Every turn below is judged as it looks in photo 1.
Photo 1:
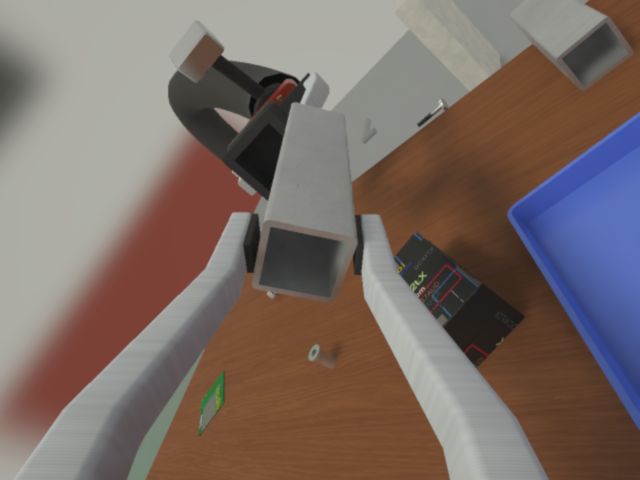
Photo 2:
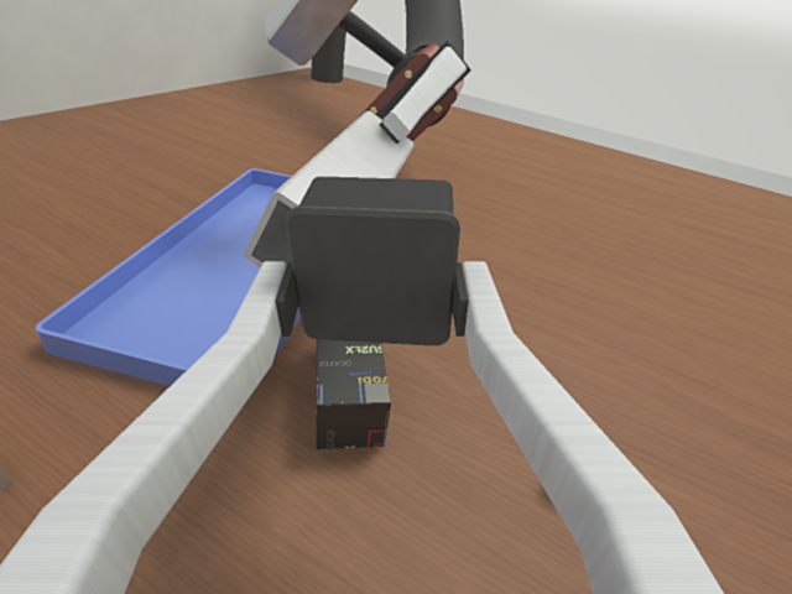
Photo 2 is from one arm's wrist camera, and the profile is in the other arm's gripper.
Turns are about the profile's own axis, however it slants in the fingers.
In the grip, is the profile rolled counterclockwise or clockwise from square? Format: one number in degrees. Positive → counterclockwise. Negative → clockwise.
-13
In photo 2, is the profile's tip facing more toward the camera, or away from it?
Toward
